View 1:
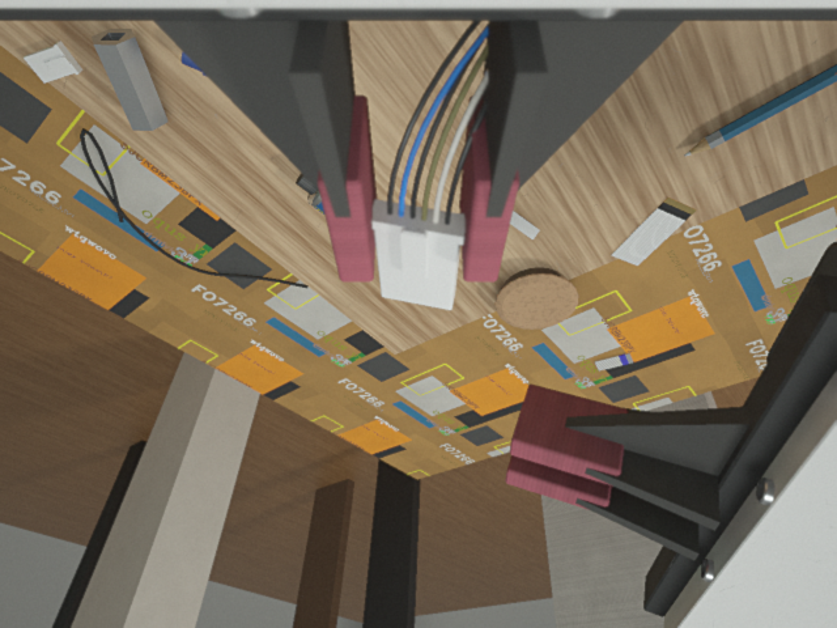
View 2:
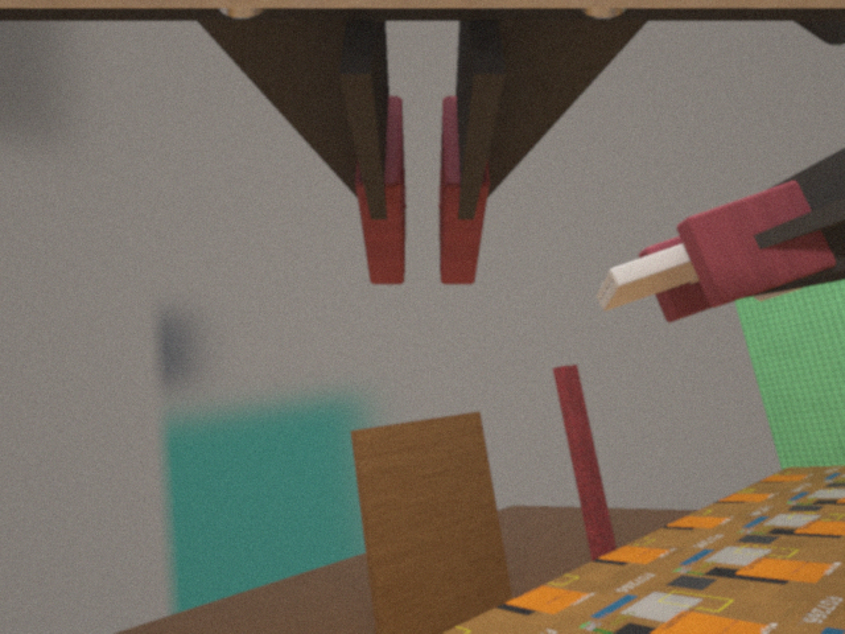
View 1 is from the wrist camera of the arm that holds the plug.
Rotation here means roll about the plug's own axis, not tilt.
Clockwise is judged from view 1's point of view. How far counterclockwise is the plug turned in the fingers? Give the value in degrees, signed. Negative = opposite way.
-13
